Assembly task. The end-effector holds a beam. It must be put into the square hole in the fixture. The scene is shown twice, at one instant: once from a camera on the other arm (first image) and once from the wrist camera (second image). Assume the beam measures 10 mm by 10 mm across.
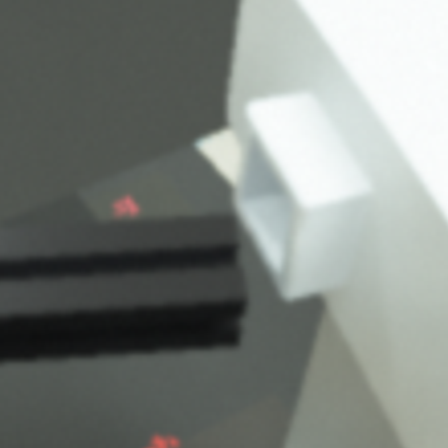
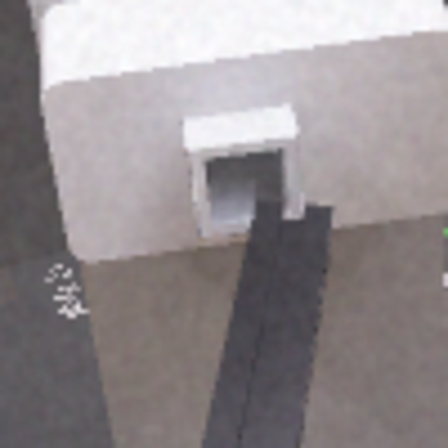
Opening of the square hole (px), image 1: (265, 203)
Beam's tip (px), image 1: (236, 281)
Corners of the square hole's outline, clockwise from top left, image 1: (251, 132), (293, 205), (278, 274), (240, 202)
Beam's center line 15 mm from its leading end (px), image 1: (90, 290)
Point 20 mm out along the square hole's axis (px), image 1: (78, 246)
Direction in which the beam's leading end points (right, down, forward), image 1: [1.00, -0.06, 0.05]
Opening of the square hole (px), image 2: (247, 187)
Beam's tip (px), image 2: (293, 233)
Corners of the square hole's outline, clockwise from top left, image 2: (203, 159), (283, 148), (290, 215), (212, 226)
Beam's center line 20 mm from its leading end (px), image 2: (274, 333)
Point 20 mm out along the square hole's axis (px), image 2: (264, 275)
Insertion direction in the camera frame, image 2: [-0.02, -0.53, 0.85]
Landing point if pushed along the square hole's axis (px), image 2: (288, 214)
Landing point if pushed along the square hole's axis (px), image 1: (277, 271)
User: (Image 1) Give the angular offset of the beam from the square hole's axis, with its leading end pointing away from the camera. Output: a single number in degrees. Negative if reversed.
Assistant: -10
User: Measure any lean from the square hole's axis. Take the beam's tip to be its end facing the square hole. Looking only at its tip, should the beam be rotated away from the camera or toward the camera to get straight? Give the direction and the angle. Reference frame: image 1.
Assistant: Away from the camera, 10°
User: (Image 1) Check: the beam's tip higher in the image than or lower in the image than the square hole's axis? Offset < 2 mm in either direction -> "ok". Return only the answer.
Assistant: Lower
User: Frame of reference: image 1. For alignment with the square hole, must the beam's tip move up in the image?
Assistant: Yes
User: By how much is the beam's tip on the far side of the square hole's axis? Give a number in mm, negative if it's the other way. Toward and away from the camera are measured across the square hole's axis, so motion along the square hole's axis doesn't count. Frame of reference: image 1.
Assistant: 0.9
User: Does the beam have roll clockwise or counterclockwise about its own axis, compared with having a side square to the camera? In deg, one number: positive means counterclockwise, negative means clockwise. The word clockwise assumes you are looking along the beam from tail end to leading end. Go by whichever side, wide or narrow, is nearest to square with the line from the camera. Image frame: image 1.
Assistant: 31
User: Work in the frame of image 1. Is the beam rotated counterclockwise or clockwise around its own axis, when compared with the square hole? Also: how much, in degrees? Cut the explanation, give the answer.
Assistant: 7 degrees clockwise
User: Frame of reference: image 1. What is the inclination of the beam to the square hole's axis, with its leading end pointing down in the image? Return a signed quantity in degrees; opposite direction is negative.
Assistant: 9
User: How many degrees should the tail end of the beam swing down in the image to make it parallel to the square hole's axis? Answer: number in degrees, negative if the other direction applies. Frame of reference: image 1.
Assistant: 9
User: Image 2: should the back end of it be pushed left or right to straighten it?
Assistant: right
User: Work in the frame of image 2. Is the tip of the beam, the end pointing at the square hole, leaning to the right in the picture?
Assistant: Yes
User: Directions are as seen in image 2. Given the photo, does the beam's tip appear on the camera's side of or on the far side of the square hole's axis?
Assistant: Far side
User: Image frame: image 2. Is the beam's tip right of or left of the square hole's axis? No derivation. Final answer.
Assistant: Right
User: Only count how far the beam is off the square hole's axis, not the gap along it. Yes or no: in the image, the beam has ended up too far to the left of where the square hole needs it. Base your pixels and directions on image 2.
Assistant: No
